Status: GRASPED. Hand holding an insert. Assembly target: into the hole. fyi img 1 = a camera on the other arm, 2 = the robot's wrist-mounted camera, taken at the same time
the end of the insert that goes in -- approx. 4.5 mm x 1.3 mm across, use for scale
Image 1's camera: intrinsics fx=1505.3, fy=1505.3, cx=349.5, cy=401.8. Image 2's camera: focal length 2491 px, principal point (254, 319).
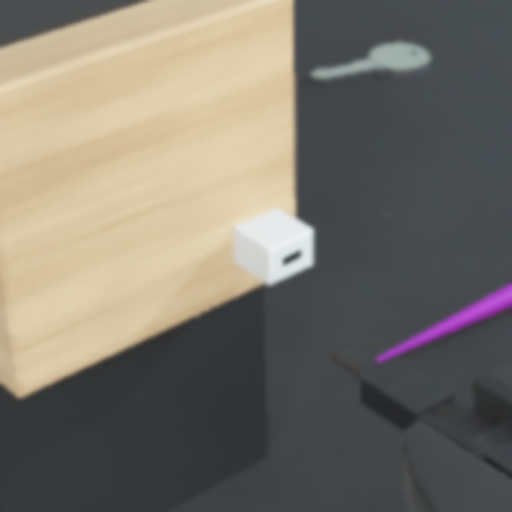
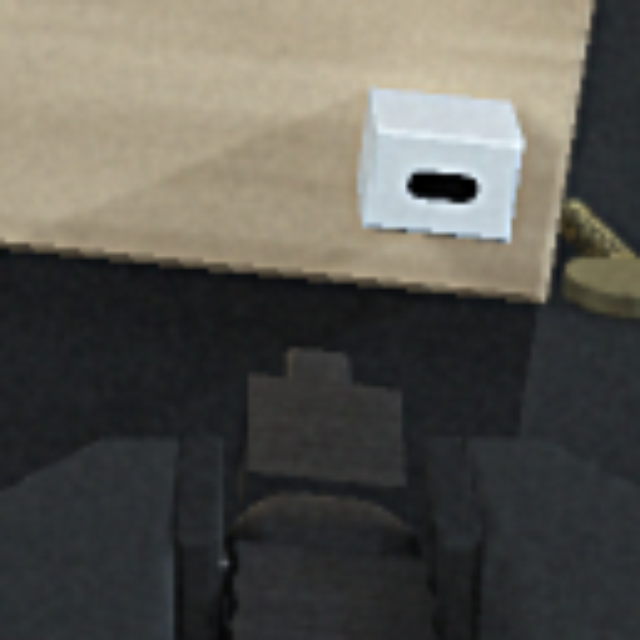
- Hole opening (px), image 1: (292, 257)
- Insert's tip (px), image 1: (339, 352)
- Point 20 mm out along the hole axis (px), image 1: (361, 300)
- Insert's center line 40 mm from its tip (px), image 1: (494, 455)
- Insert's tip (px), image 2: (317, 358)
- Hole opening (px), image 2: (442, 187)
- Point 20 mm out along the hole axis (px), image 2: (462, 277)
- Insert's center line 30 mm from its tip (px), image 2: (322, 557)
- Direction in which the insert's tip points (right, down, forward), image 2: [0.01, -0.36, 0.93]
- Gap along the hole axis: 24.4 mm
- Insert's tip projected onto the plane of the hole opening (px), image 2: (310, 239)
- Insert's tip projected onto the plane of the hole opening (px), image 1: (255, 297)
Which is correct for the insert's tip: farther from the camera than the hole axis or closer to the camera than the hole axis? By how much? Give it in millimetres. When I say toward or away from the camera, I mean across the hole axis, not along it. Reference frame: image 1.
Closer, 3.0 mm
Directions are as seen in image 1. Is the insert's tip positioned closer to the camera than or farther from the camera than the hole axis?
Closer
